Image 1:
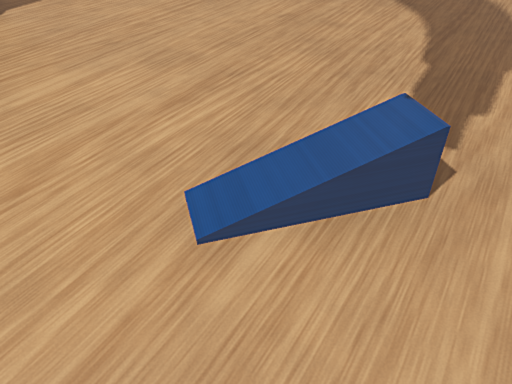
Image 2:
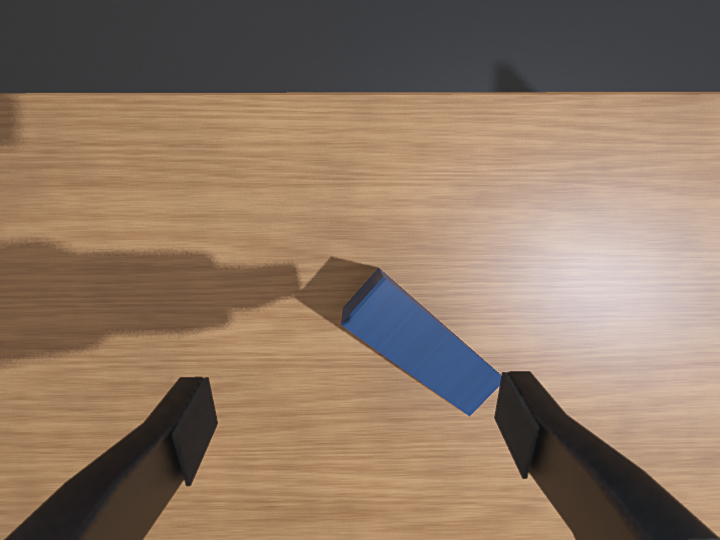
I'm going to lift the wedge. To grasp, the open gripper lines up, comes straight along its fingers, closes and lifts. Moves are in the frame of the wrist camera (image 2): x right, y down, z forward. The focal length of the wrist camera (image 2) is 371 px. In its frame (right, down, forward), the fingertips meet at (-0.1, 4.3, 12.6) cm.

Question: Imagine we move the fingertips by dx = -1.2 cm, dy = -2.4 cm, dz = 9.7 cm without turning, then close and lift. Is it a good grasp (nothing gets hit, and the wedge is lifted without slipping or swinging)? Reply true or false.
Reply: false

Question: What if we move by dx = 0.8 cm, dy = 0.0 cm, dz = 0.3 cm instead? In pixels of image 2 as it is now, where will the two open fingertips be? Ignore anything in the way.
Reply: (242, 397) and (518, 392)

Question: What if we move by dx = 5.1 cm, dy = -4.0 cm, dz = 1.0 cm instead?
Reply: (366, 282) and (627, 278)

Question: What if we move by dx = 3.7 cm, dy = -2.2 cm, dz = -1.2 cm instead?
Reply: (321, 343) and (632, 338)

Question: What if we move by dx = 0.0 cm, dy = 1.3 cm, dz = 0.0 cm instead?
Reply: (214, 437) and (497, 432)

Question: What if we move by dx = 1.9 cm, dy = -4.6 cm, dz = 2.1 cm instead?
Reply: (283, 265) and (525, 262)

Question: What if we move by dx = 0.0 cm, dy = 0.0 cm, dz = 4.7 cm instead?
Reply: (254, 364) and (460, 361)

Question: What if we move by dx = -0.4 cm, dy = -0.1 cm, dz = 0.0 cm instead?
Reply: (201, 396) and (484, 391)

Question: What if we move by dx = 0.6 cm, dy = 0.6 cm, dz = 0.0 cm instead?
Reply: (232, 419) and (515, 414)
